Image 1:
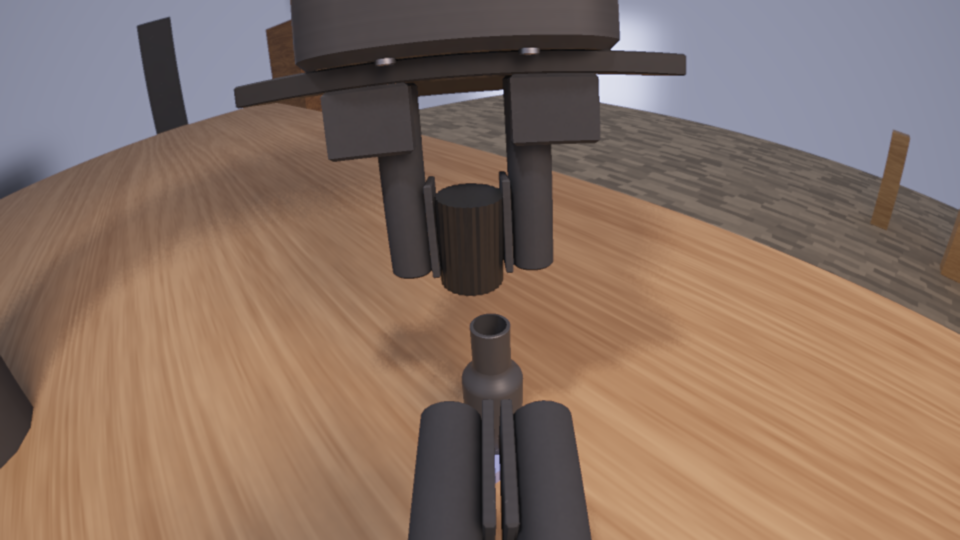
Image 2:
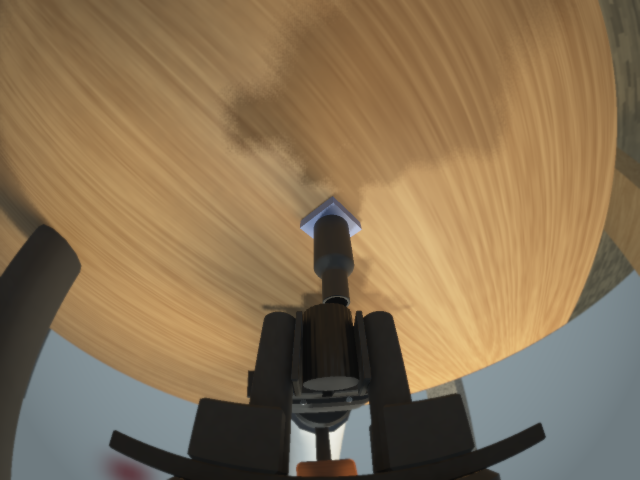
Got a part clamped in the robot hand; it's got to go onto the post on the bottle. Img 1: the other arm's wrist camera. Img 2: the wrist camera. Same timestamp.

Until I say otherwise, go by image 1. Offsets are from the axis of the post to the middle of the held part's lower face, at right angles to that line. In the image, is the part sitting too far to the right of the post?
No
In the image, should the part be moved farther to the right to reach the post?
Yes
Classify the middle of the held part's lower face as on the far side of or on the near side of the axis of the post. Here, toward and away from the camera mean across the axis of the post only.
Far side
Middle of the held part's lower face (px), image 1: (472, 278)
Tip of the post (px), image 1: (489, 324)
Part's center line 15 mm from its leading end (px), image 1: (470, 233)
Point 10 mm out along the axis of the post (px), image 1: (488, 296)
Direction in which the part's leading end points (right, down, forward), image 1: [0.02, 0.86, 0.51]
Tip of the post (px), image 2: (336, 303)
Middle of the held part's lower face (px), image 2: (327, 316)
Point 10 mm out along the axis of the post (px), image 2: (337, 323)
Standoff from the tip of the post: 11.1 mm
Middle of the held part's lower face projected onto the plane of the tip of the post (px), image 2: (326, 292)
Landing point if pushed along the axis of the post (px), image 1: (474, 309)
